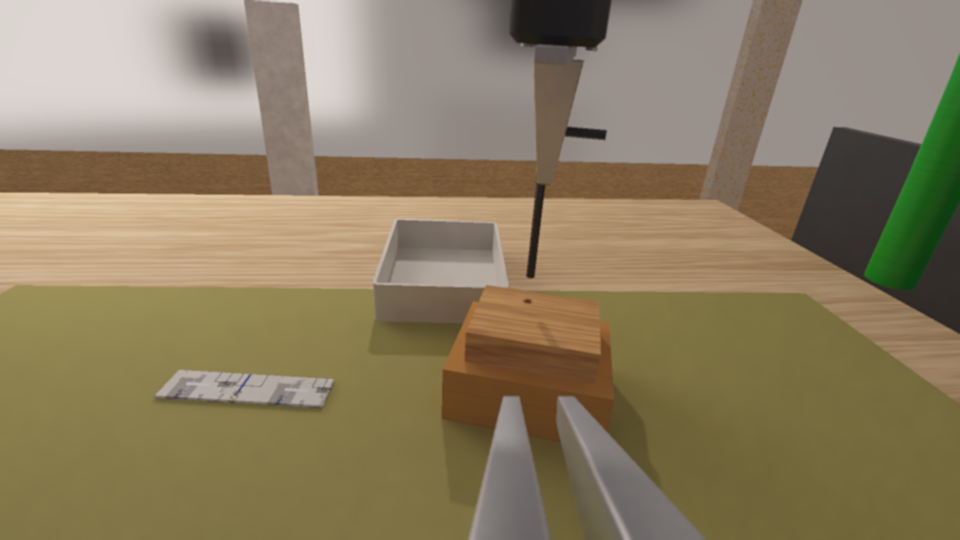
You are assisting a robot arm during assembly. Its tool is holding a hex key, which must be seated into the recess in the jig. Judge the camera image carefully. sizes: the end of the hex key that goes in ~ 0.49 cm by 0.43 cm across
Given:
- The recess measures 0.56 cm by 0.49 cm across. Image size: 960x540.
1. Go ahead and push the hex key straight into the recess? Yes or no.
Yes. It's lined up and straight, so guide it straight in.
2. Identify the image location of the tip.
(530, 277)
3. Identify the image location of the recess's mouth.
(528, 301)
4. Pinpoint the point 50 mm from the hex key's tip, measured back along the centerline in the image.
(540, 190)
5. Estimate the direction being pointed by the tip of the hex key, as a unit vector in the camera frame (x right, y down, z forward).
[-0.05, 0.89, 0.44]
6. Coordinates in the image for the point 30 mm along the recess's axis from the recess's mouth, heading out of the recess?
(533, 253)
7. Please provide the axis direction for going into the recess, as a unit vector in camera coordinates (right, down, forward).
[-0.05, 0.89, 0.44]
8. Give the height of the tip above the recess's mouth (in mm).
15.6 mm
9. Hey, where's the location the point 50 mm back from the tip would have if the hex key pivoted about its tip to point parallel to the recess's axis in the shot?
(540, 190)
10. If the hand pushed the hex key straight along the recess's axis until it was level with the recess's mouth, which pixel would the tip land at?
(527, 301)
